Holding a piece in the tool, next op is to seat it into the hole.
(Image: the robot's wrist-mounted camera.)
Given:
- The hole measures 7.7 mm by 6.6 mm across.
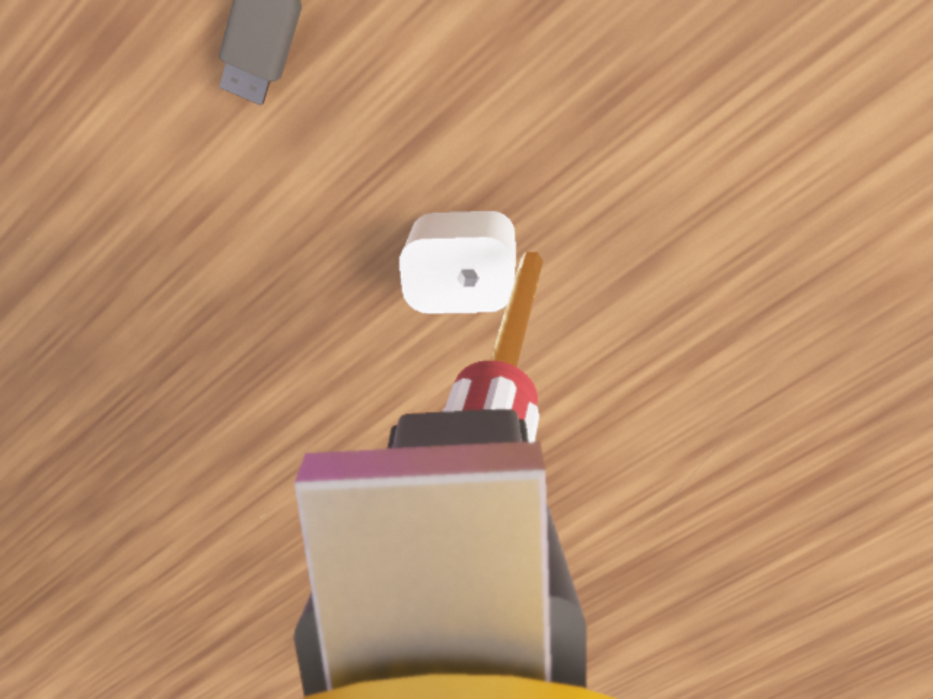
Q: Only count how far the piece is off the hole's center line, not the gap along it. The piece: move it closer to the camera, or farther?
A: Farther
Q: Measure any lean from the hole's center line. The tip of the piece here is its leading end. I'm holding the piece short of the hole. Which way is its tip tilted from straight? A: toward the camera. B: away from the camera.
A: A
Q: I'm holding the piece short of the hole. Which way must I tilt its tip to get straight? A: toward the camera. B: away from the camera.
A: B
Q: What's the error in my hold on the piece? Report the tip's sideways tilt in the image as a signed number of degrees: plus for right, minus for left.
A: 6°
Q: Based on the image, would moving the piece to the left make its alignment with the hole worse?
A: No
